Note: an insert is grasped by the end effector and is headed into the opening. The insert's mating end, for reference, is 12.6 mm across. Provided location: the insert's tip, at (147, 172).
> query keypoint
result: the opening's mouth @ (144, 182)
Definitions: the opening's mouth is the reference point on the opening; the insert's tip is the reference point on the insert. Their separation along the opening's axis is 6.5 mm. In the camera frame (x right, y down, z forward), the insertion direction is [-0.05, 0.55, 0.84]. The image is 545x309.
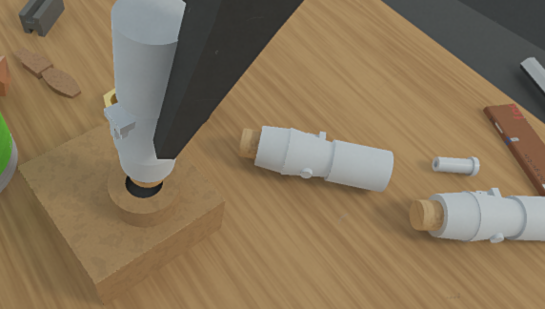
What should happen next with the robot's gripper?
Tilt the insert's rear end 4° left and 3° away from the camera, pivoting on its tip. Shift the insert 1 mm left and 1 mm away from the camera. Then push it straight in.
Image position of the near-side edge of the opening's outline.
(145, 198)
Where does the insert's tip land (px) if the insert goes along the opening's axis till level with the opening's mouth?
(148, 183)
